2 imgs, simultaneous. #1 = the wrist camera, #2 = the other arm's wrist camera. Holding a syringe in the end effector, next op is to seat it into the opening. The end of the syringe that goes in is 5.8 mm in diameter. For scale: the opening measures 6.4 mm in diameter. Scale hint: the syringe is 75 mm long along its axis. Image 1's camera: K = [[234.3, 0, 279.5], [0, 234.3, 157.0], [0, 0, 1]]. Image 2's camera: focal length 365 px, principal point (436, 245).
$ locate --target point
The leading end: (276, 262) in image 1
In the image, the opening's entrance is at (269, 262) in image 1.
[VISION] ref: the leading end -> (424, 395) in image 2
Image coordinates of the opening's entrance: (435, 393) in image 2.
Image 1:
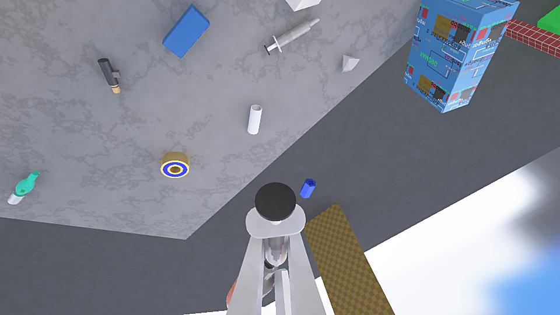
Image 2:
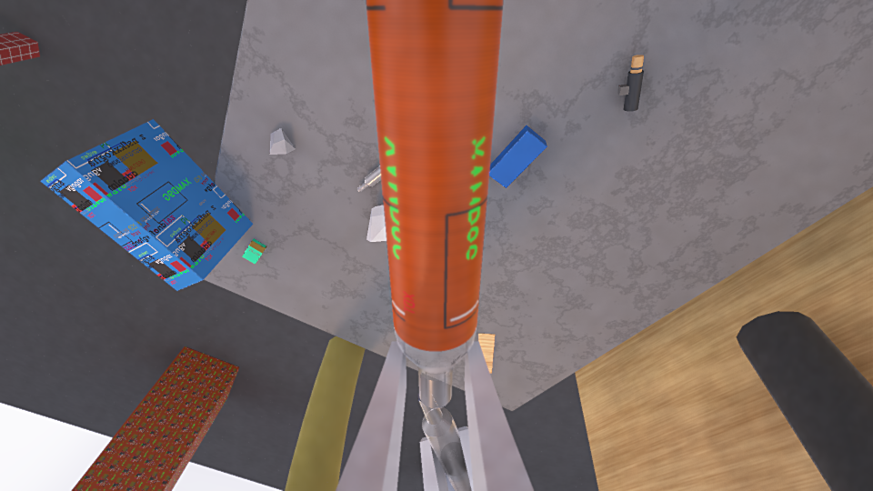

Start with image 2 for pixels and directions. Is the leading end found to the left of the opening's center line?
Yes
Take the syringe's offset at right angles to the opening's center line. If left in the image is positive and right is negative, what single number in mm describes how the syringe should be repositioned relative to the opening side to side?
-3.7 mm
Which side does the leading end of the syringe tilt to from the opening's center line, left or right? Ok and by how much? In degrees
Left, 15.7°
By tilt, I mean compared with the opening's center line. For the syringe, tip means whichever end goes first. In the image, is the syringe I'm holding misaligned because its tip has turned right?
No
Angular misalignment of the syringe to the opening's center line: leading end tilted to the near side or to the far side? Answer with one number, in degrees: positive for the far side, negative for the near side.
0.5
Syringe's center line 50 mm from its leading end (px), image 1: (275, 228)
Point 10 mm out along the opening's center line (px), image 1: (274, 257)
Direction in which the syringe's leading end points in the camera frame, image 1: [-0.01, 0.62, 0.78]
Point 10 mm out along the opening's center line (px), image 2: (435, 411)
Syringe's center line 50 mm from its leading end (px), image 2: (460, 469)
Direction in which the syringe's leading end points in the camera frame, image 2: [-0.27, -0.81, -0.51]
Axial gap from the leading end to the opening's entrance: 0.7 mm
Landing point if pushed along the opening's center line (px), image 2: (424, 393)
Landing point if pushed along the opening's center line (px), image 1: (275, 262)
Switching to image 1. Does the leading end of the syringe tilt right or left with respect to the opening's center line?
Right
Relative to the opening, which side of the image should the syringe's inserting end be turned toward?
Left
